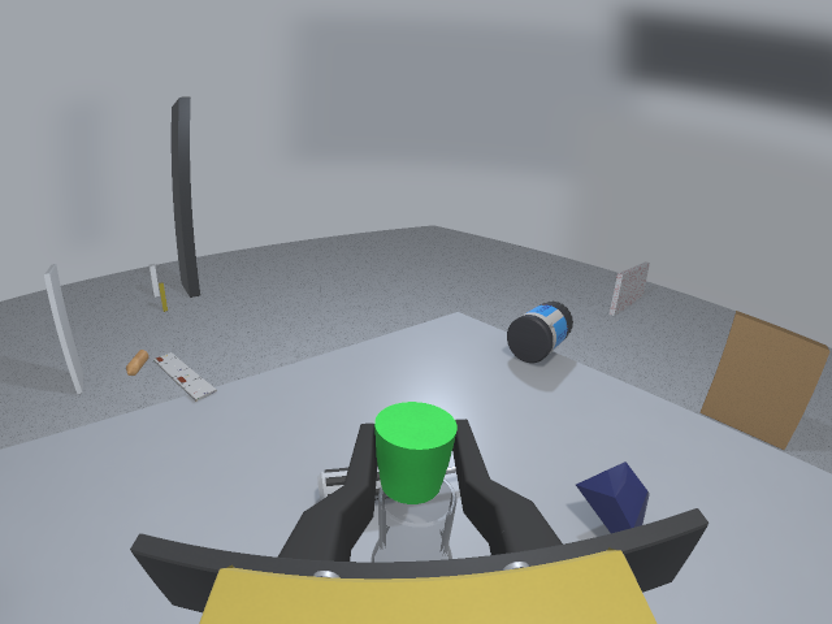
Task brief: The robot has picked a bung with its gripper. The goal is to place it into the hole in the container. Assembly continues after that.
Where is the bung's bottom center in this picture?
[410, 483]
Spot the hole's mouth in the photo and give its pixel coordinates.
[417, 496]
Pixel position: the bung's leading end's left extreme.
[381, 480]
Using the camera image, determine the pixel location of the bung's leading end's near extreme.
[409, 504]
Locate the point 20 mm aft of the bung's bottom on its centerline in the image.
[415, 435]
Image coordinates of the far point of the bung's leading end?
[412, 463]
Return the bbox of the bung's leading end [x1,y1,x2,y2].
[381, 463, 440, 504]
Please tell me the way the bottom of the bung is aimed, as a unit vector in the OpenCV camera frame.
[-0.06, 0.94, 0.32]
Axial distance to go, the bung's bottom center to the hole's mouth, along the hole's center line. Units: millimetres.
6 mm
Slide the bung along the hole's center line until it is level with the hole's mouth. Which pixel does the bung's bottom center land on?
[410, 494]
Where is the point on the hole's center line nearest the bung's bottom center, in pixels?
[418, 484]
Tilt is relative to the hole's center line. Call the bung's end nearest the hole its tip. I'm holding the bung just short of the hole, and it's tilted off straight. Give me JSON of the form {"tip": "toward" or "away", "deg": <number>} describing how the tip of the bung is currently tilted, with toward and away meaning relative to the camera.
{"tip": "toward", "deg": 3}
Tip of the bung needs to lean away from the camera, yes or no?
Yes
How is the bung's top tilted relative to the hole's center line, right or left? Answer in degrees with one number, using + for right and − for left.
1
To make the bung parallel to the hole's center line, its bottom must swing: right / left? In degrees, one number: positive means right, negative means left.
1
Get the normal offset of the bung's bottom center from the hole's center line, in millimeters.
3 mm
